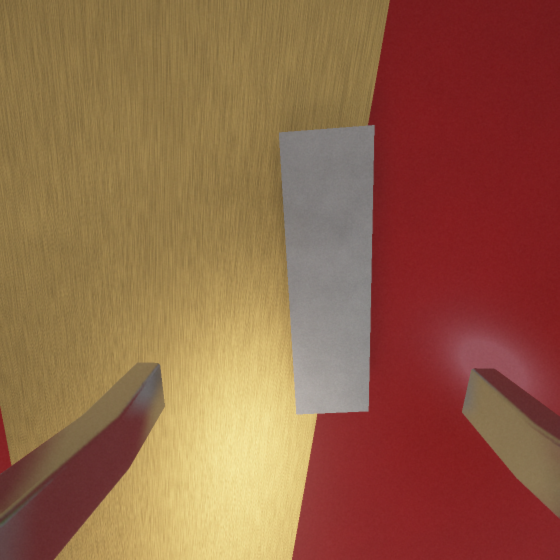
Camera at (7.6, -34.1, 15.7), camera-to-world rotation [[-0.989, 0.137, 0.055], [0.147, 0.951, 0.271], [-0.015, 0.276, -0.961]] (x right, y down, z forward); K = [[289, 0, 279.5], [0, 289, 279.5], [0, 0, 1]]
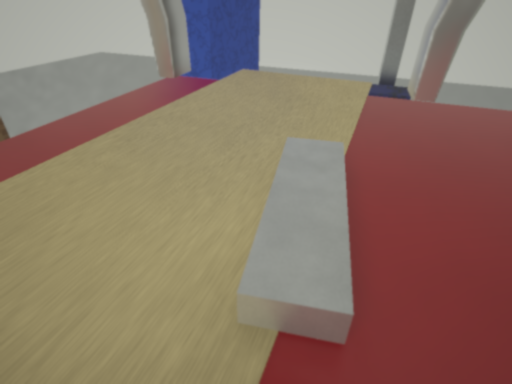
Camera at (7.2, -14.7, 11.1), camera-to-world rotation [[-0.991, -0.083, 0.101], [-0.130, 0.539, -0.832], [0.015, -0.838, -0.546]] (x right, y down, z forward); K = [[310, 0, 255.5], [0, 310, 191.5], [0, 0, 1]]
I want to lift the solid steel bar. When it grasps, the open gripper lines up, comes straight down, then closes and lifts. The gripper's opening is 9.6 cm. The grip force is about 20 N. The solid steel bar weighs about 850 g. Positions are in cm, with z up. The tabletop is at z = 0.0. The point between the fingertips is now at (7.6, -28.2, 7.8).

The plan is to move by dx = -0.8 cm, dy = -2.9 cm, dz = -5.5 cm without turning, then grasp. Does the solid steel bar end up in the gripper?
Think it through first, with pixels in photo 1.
Open fingertips: (209, 258) and (414, 260)
Their height above the table: 2.3 cm
Way in: clear.
Between the pads: nothing. They close 0.6 cm short of it.
Answer: No.

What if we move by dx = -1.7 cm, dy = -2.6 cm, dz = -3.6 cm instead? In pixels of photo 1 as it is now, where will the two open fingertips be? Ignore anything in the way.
(222, 272) and (458, 275)

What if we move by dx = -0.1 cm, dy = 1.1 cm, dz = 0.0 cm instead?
(172, 414) and (467, 419)

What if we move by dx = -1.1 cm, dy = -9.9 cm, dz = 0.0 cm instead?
(98, 3) and (531, 3)

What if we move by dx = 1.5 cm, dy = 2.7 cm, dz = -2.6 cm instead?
(169, 404) and (390, 409)
